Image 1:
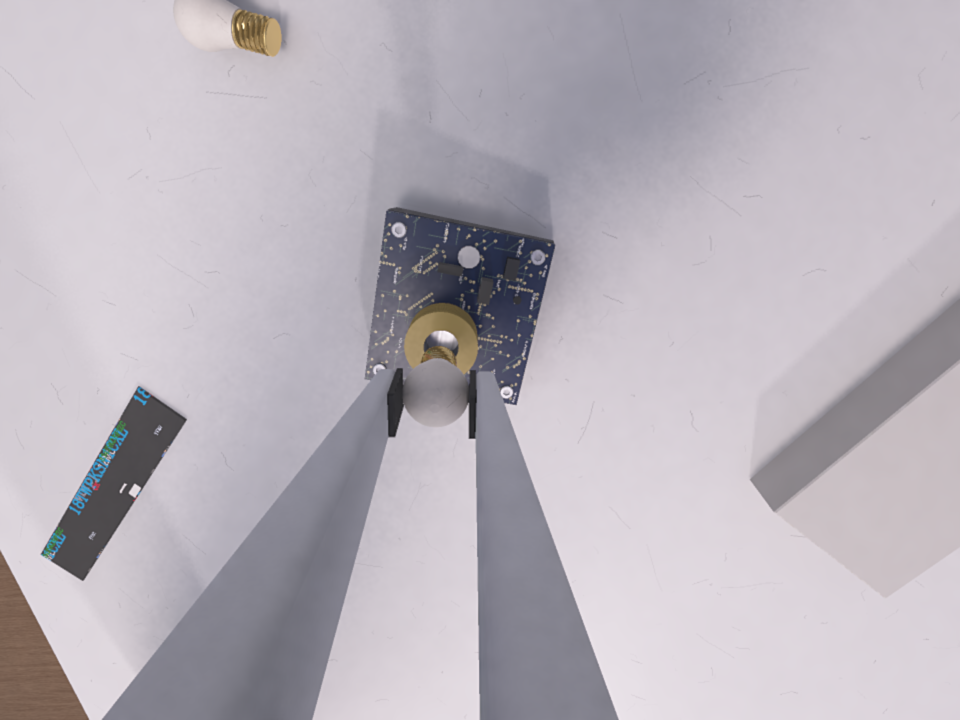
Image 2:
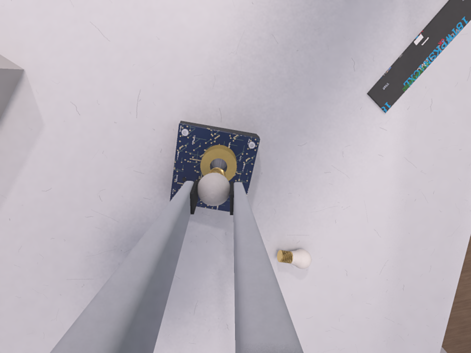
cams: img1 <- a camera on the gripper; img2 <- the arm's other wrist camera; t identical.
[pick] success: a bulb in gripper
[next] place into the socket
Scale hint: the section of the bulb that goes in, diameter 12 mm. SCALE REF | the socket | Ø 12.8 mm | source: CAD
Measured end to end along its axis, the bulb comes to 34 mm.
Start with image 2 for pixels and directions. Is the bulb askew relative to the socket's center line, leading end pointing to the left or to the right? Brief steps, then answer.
Leading end at (217, 175)
30 mm back along its center line: (213, 193)
If it were straight, that would be at (214, 194)
The difference has a component of 1.5 px to the left
At about 1.79 px/mm, that's 1.5 / 1.79 = 0.8 mm
Its back end leans asin(0.8 / 30) = 2° that way, so its leading end points to the right
=> right
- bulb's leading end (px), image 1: (438, 362)
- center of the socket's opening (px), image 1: (441, 347)
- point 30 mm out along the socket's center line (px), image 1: (435, 379)
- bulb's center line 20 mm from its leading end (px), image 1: (436, 387)
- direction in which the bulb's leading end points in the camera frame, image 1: [-0.04, -0.36, 0.93]
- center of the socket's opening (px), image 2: (218, 166)
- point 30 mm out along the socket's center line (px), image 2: (216, 181)
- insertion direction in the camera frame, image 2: [-0.02, -0.35, 0.94]
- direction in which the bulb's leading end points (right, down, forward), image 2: [0.01, -0.33, 0.94]
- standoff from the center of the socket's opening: 16.8 mm
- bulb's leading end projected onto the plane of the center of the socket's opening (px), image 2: (218, 167)
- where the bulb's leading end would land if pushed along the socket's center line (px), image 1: (441, 345)
